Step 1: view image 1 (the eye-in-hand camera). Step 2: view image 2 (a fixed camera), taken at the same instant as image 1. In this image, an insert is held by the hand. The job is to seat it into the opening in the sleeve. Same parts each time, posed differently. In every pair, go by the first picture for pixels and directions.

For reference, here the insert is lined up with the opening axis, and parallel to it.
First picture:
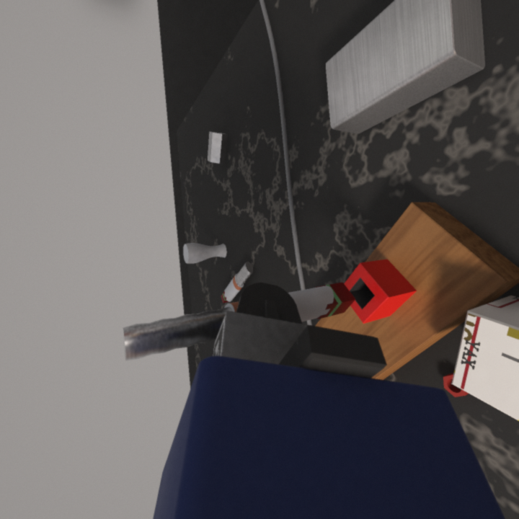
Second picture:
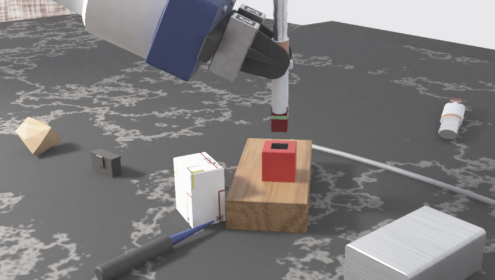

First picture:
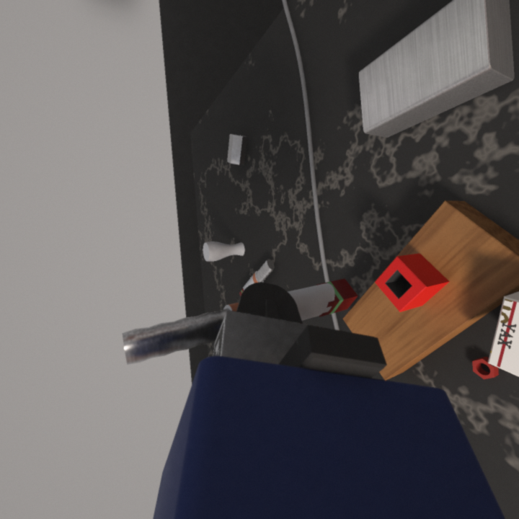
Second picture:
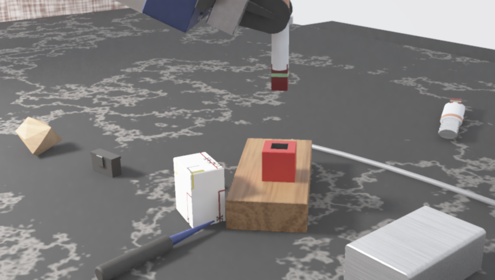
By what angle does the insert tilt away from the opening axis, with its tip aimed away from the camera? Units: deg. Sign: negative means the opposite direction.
-3
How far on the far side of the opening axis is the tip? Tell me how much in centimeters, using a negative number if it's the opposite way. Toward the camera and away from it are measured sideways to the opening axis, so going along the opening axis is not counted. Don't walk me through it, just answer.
-0.1
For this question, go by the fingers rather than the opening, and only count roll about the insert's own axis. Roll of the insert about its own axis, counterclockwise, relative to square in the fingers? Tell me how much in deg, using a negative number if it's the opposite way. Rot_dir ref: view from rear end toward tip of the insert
0
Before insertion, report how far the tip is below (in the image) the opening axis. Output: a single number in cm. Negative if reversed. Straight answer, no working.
-0.1
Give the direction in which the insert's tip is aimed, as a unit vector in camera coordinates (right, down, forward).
[0.88, -0.13, 0.45]
